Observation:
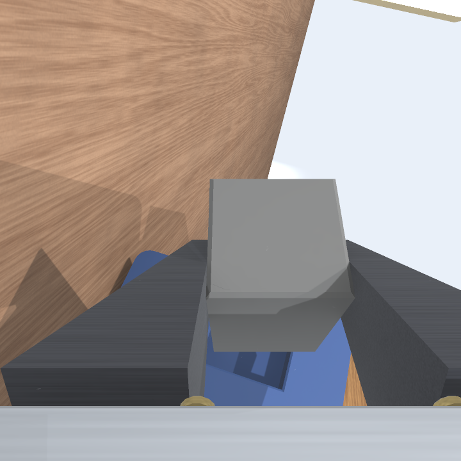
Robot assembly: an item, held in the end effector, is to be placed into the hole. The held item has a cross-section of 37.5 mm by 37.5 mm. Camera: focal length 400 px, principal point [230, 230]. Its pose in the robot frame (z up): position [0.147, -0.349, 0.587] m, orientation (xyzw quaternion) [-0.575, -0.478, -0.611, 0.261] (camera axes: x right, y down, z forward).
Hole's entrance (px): [252, 334]
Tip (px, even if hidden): [262, 304]
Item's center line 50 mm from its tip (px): [273, 245]
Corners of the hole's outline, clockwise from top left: [225, 285], [301, 309], [282, 389], [199, 361]
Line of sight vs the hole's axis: 18 degrees
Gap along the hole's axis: 43.3 mm
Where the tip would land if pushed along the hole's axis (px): [251, 336]
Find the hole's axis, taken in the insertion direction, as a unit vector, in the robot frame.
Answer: [0.85, 0.53, 0.00]
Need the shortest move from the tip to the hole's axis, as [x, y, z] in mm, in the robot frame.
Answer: [-0.6, 1.0, 0.0]
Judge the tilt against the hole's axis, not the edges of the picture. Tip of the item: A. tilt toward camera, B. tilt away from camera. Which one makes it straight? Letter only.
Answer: A
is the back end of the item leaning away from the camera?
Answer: no
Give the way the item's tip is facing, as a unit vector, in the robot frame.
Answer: [0.83, 0.56, 0.04]
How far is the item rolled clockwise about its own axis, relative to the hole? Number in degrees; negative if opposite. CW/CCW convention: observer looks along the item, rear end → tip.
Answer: -18
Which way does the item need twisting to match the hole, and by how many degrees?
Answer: Clockwise, 18°
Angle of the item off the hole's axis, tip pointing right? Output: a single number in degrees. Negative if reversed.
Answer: 2
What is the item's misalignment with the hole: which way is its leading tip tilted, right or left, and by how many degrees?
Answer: Right, 2 degrees
